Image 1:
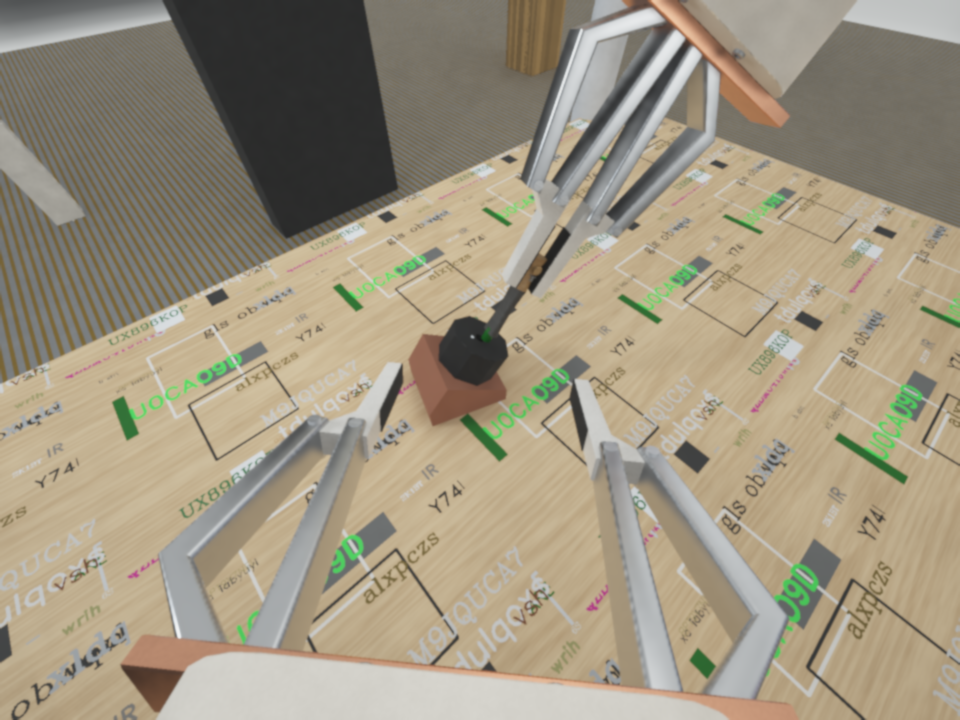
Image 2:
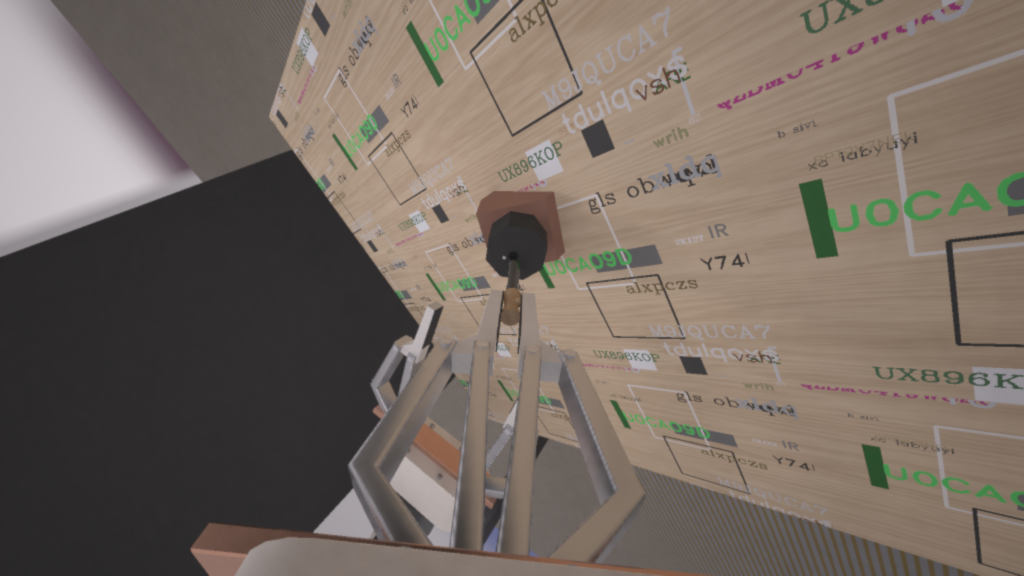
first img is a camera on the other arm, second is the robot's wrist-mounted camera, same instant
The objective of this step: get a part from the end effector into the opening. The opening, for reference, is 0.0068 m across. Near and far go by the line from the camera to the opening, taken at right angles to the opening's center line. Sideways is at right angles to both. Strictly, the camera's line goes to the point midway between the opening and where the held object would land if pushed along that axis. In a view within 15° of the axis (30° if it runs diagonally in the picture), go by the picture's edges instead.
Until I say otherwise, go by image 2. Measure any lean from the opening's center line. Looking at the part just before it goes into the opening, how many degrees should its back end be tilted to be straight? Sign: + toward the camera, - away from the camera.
-5.8°

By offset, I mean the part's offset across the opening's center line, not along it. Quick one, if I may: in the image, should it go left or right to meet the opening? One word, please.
left

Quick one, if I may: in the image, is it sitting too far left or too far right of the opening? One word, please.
right

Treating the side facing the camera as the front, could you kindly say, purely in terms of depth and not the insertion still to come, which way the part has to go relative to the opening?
Toward the front

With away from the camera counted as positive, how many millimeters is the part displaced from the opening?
4.0 mm

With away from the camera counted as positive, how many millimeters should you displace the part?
-4.0 mm
